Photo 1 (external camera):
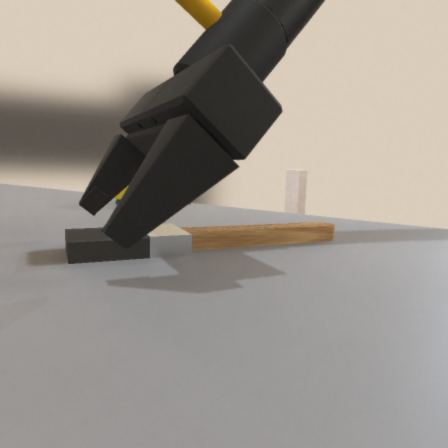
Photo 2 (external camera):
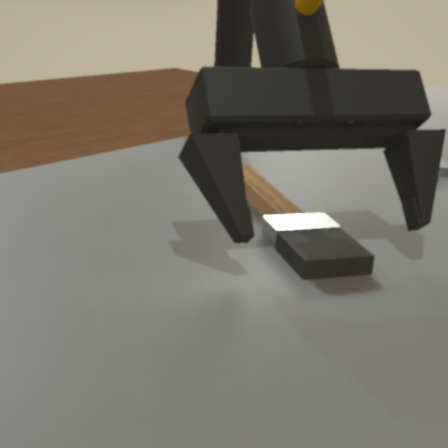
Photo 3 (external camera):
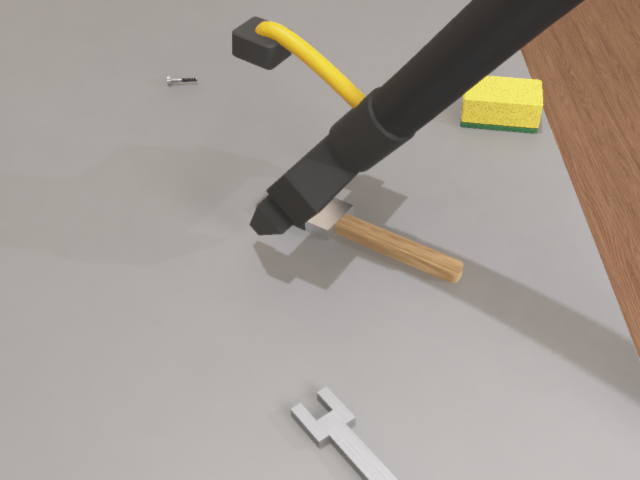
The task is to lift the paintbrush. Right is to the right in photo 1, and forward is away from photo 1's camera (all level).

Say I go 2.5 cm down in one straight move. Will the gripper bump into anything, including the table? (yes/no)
yes
